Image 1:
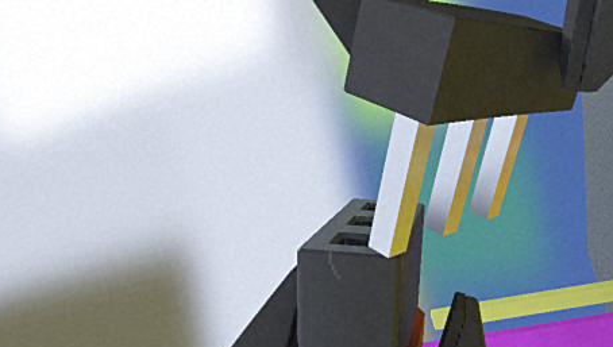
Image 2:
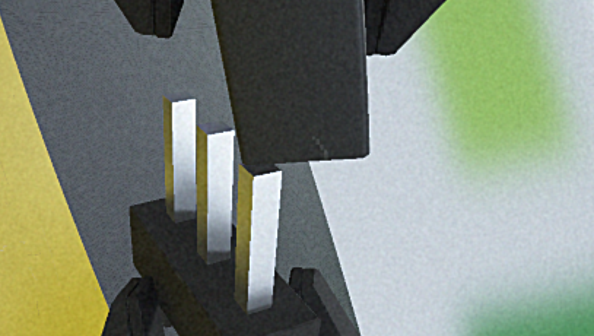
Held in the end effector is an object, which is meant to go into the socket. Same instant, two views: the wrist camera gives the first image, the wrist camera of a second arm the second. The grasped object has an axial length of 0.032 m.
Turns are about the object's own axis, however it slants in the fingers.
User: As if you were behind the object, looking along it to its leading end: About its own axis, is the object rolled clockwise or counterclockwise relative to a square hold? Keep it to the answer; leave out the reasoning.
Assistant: clockwise

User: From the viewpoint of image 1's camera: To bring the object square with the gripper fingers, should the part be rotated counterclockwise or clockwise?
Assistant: counterclockwise

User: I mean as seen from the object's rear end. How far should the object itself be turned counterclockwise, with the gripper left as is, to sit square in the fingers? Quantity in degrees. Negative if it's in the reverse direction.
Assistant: 32.7

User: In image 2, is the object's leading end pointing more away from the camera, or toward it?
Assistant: toward
